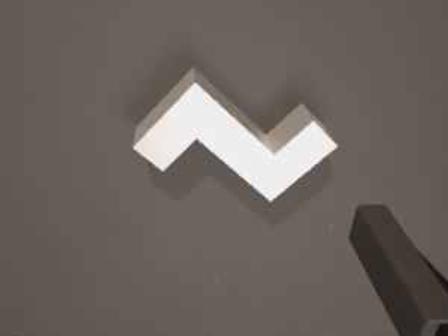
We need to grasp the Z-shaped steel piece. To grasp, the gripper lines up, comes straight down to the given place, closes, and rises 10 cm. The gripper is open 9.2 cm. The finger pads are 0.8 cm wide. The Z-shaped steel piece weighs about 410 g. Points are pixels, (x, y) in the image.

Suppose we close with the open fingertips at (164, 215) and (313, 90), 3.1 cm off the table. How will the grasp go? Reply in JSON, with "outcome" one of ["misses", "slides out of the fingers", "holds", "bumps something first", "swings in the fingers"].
{"outcome": "misses"}
